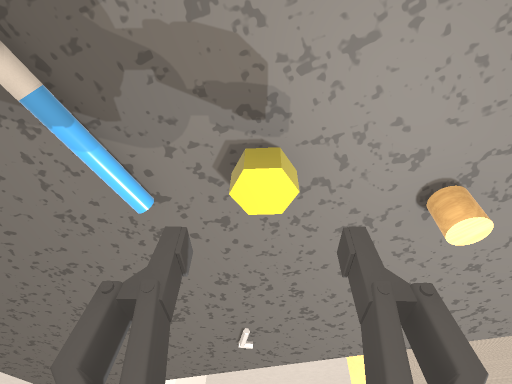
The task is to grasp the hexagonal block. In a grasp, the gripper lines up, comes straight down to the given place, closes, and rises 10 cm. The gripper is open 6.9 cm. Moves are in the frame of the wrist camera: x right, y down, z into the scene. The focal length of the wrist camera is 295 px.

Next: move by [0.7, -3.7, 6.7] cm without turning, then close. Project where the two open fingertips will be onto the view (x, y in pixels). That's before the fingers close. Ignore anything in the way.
[221, 170] and [321, 169]

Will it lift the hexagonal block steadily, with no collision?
Yes

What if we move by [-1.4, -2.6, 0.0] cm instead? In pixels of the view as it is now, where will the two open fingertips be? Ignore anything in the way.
[160, 183] and [309, 183]

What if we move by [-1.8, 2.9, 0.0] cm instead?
[152, 302] and [301, 303]
